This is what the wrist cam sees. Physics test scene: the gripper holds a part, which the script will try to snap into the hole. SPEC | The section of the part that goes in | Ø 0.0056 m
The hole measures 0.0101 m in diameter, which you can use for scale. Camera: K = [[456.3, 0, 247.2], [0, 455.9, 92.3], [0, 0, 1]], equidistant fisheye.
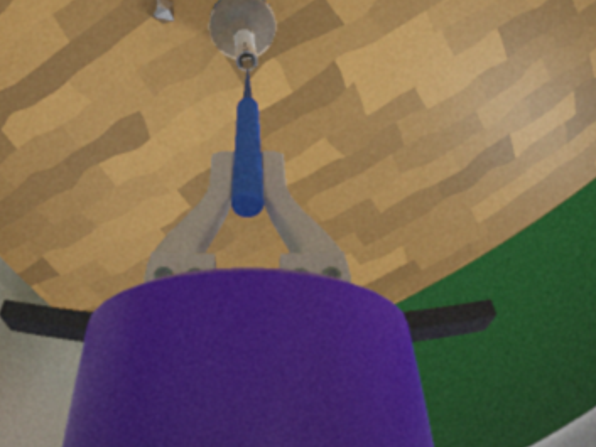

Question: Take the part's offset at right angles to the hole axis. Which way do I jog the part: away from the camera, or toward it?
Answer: toward
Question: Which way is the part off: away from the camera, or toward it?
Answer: away
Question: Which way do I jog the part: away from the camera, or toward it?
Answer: toward
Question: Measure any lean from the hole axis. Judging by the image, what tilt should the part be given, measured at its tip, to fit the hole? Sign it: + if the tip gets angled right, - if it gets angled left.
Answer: -2°
